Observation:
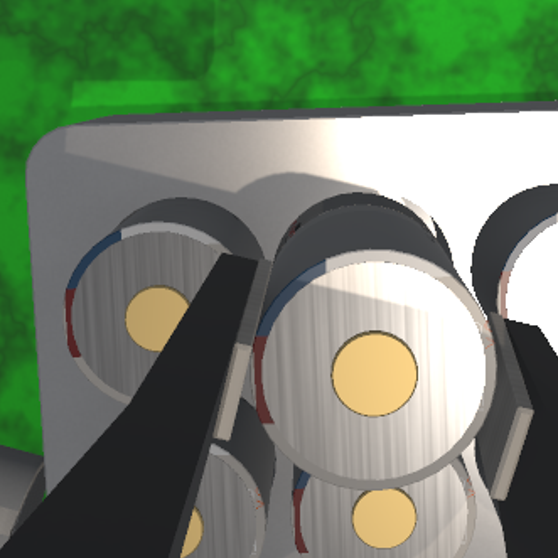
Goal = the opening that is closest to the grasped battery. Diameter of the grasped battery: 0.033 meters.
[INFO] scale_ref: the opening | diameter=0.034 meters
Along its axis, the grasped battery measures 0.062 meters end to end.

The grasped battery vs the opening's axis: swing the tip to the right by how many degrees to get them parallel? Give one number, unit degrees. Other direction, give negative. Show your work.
Tip at [358, 277]
50 mm back along its center line: [370, 349]
If it were straight, that would be at [370, 349]
The difference has a component of 0.0 px to the right
At about 6.98 px/mm, that's 0.0 / 6.98 = 0.0 mm
Its tail end leans asin(0.0 / 50) = 0° that way
Answer: 0
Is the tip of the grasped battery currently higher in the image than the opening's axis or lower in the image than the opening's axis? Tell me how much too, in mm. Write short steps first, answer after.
Tip at [358, 277], opening at [370, 274]
Gap along the axis ≈ 9.2 mm
Pushed straight in, it lands at [356, 268]
Its miss has a component of 6.5 px toward the top of the picture
Scale that way ≈ 4.91 px/mm
Offset = 6.5 / 4.91 = 1.3 mm
Answer: 1.3 mm higher
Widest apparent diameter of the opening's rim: 169 px
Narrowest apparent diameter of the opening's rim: 165 px
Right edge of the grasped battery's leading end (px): [443, 276]
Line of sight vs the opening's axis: 12°
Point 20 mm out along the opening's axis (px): [375, 296]
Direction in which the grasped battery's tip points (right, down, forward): [-0.06, -0.11, 0.99]
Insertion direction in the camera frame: [-0.06, -0.11, 0.99]
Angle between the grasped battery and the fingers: 9°
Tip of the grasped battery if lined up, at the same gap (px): [372, 284]
